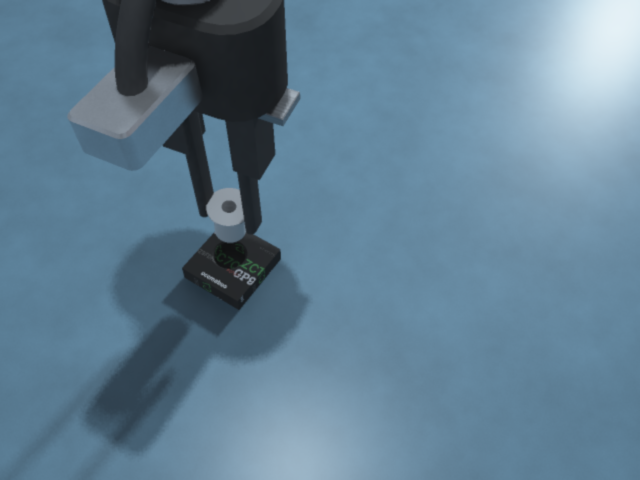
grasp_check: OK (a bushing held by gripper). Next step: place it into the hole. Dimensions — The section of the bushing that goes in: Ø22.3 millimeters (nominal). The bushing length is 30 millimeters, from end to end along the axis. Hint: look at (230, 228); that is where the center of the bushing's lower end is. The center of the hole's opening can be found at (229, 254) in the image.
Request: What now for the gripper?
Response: Swing the bushing's back end 2 deg left and 6 deg farther from the camera, pivoting on its leading end. Shift the bushing 4 mm left and 5 mm closer to the camera. Then guide it straight in.
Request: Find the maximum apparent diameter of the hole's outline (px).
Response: 32
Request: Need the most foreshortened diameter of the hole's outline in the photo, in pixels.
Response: 27
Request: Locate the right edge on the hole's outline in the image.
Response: (245, 251)
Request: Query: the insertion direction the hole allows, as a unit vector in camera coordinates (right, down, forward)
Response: [-0.01, 0.57, 0.82]
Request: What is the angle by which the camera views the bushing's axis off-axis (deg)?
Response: 30
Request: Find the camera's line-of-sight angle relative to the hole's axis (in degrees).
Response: 34
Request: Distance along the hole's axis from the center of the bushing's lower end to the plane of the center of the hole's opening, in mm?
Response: 24 mm
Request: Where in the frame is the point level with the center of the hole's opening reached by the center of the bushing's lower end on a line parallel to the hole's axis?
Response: (233, 247)
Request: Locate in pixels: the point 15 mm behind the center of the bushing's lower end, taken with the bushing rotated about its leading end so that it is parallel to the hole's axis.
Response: (228, 216)
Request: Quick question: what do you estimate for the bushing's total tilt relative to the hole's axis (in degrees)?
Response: 6
